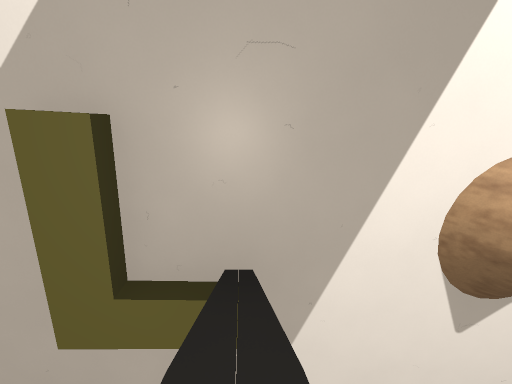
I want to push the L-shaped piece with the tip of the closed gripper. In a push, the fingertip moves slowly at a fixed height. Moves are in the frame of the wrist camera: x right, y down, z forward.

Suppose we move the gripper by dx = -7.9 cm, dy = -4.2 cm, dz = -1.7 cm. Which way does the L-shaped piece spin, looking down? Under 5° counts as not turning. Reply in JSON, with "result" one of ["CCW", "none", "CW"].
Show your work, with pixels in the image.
The push goes from [238, 276] to [44, 186].
In the image, it goes mostly left.
The center of mass is at [121, 268].
The push's line passes above the center of mass.
Pushing left, above the center of mass, turns it counterclockwise.
Answer: {"result": "CCW"}
